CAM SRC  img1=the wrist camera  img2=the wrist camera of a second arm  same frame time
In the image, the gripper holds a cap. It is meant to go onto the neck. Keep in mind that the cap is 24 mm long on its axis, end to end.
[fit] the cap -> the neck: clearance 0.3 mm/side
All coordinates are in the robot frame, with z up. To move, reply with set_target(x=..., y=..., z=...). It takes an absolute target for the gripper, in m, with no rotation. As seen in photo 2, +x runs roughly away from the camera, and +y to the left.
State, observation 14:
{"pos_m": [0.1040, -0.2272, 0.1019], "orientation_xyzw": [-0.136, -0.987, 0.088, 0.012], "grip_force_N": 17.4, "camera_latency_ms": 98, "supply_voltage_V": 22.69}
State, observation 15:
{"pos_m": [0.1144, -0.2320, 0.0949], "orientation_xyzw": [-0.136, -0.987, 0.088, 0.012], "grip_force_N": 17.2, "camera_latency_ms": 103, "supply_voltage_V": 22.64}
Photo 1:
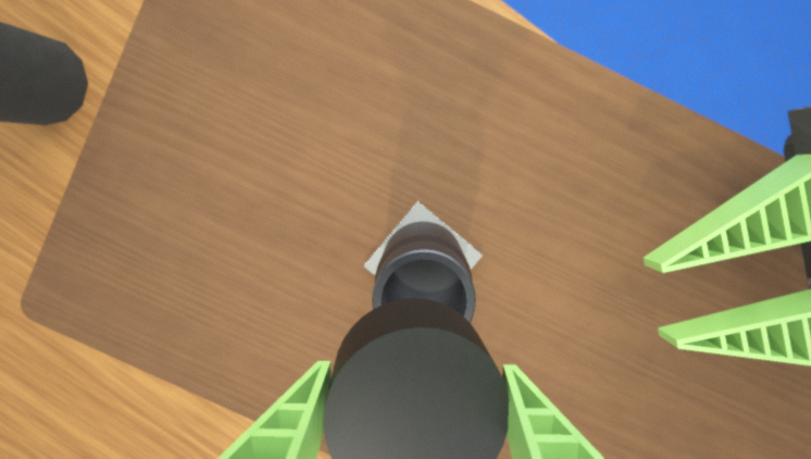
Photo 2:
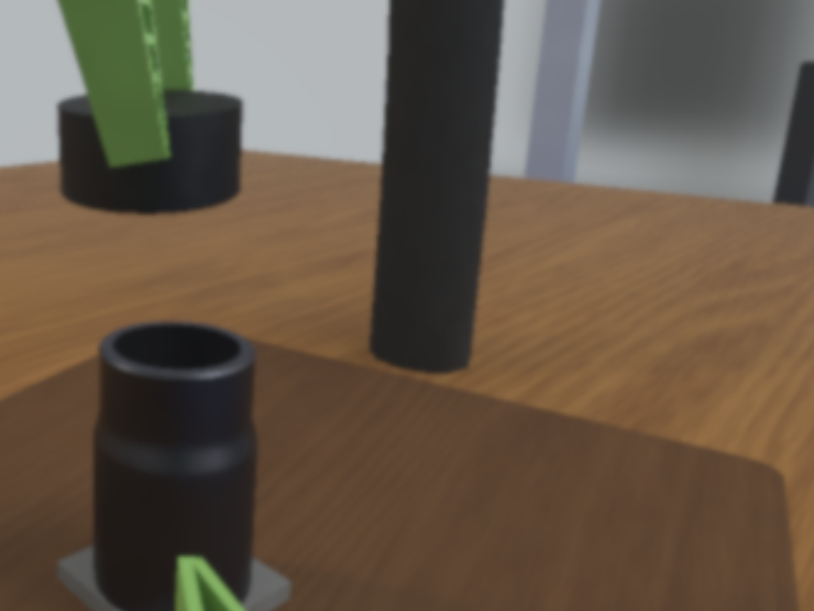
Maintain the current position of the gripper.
set_target(x=0.1144, y=-0.2320, z=0.0949)

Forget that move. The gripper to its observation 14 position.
set_target(x=0.1040, y=-0.2272, z=0.1019)

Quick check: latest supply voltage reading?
22.64 V
